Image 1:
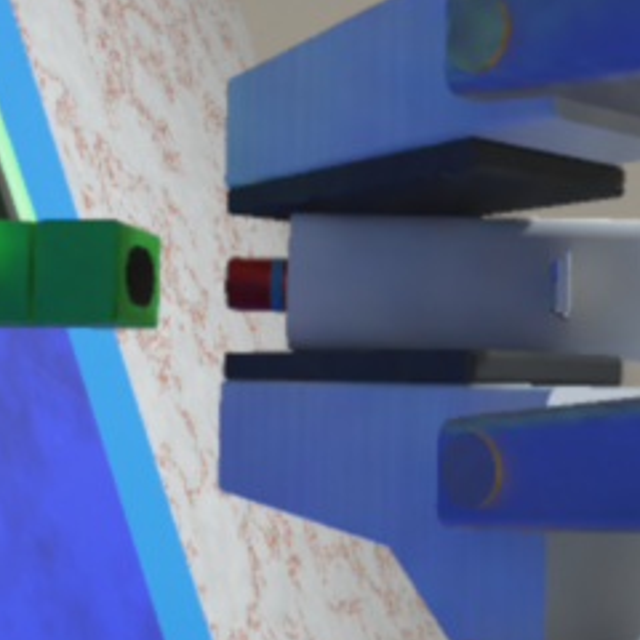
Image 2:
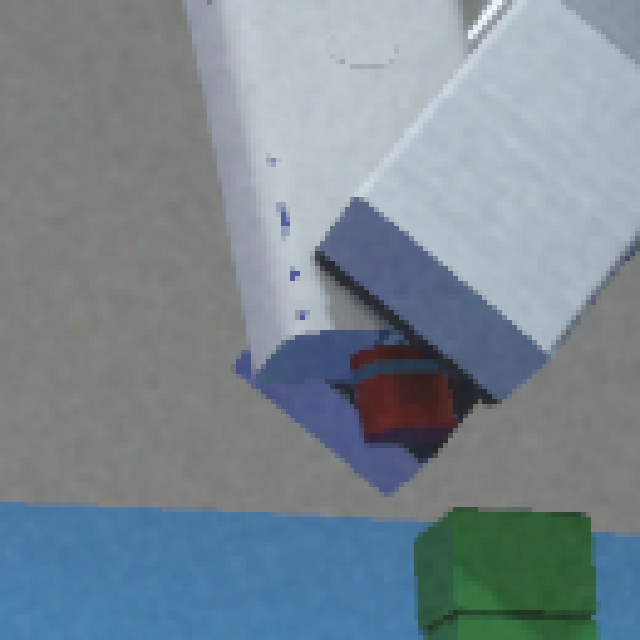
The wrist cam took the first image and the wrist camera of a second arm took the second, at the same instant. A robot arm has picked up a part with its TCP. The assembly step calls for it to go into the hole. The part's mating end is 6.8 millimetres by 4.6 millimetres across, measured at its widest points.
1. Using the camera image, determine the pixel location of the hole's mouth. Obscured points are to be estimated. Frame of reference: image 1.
(140, 276)
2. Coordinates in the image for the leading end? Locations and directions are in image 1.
(231, 284)
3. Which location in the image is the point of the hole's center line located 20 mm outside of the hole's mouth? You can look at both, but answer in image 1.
(382, 276)
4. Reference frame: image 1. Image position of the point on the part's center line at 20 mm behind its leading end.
(465, 290)
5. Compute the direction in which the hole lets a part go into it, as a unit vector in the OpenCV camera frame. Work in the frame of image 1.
[-0.97, -0.01, 0.23]
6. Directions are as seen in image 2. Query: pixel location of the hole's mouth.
(500, 523)
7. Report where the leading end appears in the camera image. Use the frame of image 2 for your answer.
(410, 436)
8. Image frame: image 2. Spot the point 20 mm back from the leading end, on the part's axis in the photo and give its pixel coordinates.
(359, 174)
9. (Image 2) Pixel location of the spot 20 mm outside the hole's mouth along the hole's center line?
(476, 254)
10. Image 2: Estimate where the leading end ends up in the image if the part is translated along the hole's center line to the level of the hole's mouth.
(416, 520)
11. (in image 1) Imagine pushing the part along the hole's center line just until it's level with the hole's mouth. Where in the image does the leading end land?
(165, 284)
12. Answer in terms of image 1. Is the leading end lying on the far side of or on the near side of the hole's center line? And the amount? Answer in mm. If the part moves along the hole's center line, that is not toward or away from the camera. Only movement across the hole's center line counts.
6.2 mm to the far side
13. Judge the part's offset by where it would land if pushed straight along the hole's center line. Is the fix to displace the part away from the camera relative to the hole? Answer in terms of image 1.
No
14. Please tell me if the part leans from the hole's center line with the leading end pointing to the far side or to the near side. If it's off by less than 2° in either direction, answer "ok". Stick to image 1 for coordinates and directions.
near side
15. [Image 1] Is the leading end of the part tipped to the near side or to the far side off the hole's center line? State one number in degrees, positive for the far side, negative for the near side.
-6
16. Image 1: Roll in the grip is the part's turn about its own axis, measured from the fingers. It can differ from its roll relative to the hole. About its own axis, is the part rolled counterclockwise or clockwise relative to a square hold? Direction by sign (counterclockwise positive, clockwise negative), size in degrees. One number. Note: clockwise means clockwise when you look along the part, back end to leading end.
+2
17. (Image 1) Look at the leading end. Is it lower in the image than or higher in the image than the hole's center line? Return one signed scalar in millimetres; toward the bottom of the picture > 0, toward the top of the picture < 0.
+0.6
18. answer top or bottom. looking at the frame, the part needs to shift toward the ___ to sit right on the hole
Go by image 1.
top
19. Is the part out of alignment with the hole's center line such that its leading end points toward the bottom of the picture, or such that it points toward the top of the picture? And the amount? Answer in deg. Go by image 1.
1° up
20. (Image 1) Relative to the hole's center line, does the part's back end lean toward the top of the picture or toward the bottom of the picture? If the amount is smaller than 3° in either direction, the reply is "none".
none
